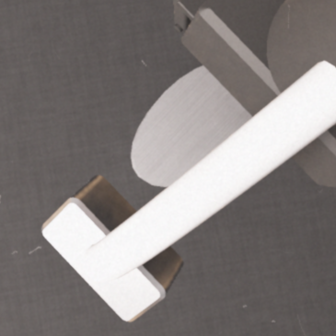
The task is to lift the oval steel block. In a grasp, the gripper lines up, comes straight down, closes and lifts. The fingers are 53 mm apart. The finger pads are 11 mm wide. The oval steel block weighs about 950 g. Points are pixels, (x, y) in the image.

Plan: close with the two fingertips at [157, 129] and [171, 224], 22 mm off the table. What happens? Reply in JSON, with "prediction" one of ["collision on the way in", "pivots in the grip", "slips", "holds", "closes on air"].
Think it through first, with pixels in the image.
Way in: a finger hits the oval steel block at [150, 127].
Answer: {"prediction": "collision on the way in"}
